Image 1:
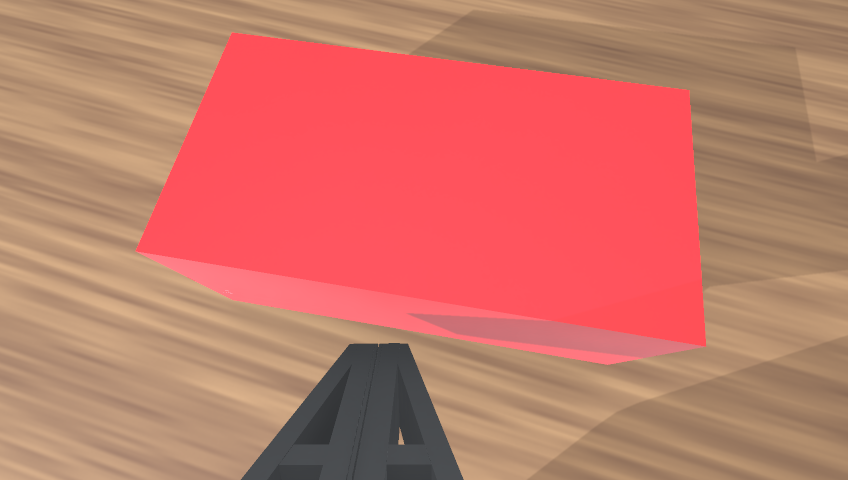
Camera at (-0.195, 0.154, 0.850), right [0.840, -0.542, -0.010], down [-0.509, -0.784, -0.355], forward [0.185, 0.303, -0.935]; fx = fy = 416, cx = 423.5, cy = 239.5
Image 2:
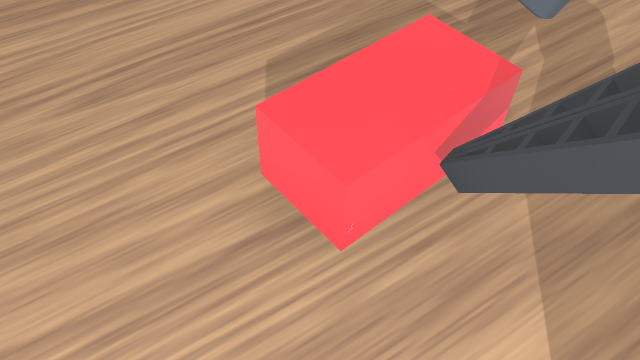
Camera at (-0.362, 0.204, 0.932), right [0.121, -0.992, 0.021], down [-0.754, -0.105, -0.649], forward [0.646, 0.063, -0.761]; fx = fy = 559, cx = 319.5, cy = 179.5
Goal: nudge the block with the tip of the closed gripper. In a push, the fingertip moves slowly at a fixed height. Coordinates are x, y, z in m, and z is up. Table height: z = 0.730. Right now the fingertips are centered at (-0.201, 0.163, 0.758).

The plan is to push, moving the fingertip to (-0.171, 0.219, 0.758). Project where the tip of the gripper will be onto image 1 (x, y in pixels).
(369, 122)

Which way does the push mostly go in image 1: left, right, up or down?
up

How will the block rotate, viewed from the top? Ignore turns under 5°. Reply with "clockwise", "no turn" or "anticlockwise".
clockwise

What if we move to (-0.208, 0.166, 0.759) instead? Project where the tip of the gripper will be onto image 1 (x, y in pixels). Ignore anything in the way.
(346, 380)

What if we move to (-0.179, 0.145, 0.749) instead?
(509, 389)

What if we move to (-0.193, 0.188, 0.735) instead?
(370, 284)
